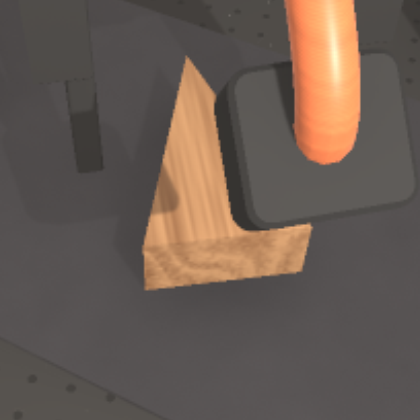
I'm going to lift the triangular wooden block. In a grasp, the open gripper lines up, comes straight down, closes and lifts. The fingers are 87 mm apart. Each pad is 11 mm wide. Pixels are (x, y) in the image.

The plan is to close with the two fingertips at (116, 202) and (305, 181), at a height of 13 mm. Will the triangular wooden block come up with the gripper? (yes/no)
yes
